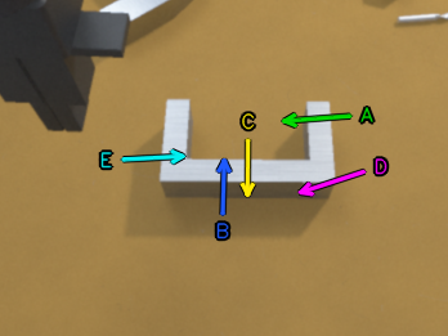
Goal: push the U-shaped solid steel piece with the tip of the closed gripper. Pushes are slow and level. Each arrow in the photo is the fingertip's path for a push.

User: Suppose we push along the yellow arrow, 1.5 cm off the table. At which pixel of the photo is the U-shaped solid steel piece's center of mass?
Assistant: (247, 161)

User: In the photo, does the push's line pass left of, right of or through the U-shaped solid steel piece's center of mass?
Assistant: Through it

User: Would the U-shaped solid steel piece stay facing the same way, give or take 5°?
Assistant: Yes.
